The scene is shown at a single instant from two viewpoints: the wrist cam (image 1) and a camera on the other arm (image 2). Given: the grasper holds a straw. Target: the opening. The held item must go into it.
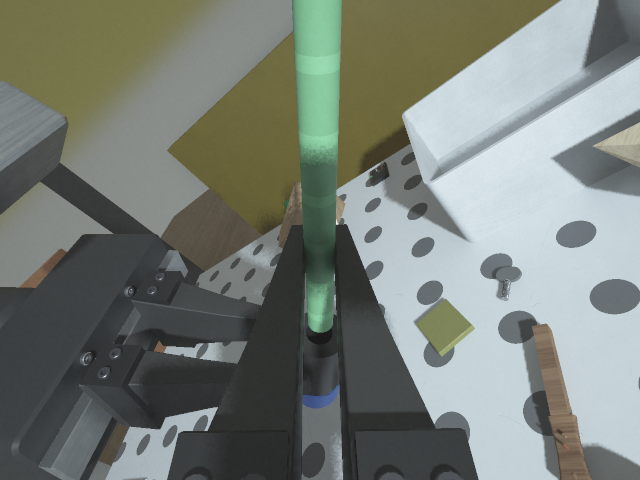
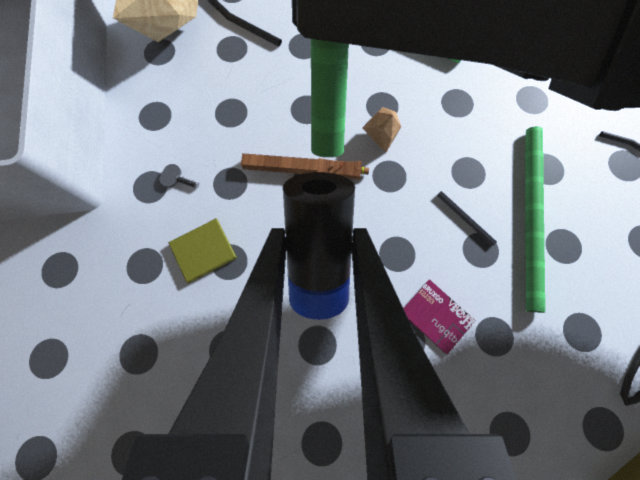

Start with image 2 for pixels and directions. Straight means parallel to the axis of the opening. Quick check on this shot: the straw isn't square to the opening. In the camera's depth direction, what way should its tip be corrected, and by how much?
Toward the camera, 3°
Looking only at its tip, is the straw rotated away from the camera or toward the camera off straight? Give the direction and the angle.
Away from the camera, 3°
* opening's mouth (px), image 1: (319, 332)
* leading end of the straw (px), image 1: (320, 321)
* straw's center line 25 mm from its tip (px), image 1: (320, 275)
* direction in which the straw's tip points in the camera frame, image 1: [0.01, 0.73, 0.68]
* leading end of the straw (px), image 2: (327, 150)
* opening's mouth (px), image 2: (318, 186)
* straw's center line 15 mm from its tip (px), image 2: (328, 95)
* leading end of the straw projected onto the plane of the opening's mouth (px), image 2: (327, 186)
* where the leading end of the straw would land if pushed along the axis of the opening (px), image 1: (319, 338)
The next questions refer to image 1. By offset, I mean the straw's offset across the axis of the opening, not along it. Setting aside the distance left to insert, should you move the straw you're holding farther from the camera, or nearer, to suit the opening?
Farther
